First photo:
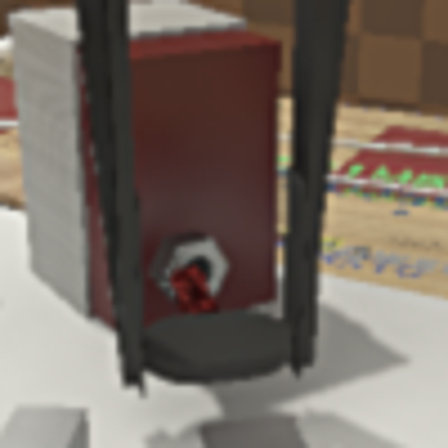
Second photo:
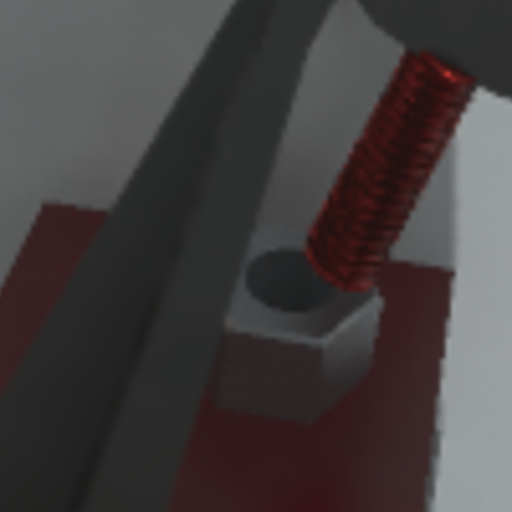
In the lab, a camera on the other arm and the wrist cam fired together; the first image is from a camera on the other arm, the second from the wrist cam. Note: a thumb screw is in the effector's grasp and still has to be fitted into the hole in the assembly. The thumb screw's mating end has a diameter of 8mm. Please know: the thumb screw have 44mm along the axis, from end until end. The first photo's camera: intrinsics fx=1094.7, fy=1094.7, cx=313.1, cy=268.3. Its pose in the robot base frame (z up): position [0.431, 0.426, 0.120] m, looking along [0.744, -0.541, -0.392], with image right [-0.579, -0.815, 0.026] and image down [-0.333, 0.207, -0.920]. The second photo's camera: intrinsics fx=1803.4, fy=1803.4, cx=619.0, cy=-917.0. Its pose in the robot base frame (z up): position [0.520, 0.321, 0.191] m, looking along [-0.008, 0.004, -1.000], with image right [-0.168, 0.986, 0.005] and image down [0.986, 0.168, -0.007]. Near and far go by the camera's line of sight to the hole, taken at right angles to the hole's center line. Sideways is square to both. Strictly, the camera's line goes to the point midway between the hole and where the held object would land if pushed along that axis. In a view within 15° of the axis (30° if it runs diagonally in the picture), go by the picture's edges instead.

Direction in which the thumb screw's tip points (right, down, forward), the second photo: [-0.47, 0.88, -0.03]
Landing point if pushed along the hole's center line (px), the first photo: (181, 276)
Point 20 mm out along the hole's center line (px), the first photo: (242, 304)

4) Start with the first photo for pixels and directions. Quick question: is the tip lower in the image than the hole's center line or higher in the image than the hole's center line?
Lower

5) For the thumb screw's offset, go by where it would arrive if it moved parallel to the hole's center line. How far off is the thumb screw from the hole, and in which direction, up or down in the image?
2.6 mm down

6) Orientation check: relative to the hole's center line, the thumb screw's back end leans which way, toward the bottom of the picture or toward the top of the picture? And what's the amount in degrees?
Down, 13°

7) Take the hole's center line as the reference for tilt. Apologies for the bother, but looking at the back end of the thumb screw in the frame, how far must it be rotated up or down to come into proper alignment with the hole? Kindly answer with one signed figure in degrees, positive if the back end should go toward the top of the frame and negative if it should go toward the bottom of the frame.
+13°
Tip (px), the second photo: (338, 261)
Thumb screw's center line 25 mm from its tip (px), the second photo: (464, 26)
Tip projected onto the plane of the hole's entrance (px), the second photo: (334, 287)

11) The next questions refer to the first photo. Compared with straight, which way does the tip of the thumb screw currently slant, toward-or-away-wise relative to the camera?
Away from the camera
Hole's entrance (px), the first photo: (197, 273)
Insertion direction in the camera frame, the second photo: [-0.17, 0.99, -0.01]
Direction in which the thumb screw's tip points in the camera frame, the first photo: [-0.29, -0.40, 0.87]
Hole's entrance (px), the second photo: (291, 279)
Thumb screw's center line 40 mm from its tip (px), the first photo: (224, 363)
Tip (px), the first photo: (186, 280)

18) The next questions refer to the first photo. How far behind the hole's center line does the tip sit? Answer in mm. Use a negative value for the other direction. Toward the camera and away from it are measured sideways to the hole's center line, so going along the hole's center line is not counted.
-3.2

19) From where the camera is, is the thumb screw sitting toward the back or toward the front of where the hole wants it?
front

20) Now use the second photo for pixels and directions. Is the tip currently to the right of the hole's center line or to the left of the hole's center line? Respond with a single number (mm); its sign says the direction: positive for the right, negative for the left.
4.1

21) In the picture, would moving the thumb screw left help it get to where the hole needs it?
Yes
